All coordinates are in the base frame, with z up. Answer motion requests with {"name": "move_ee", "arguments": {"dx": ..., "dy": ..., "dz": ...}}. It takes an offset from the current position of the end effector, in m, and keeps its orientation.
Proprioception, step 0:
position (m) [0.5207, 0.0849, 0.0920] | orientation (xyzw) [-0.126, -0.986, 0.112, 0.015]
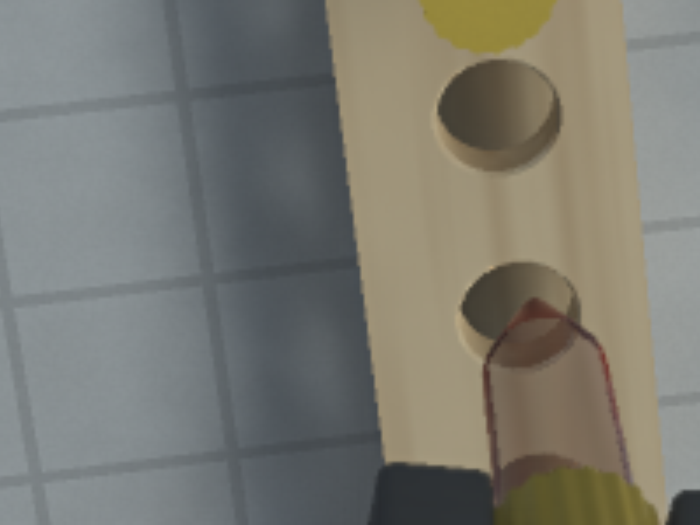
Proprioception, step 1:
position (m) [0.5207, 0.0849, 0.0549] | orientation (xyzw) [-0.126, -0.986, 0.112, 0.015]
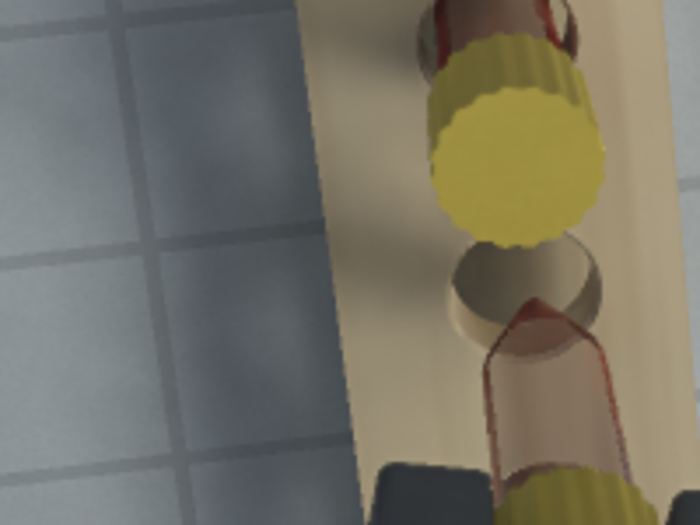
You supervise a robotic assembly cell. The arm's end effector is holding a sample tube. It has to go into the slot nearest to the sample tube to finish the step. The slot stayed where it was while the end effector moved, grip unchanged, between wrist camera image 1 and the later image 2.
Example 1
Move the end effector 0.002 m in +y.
{"name": "move_ee", "arguments": {"dx": 0.0000, "dy": 0.0020, "dz": 0.0000}}
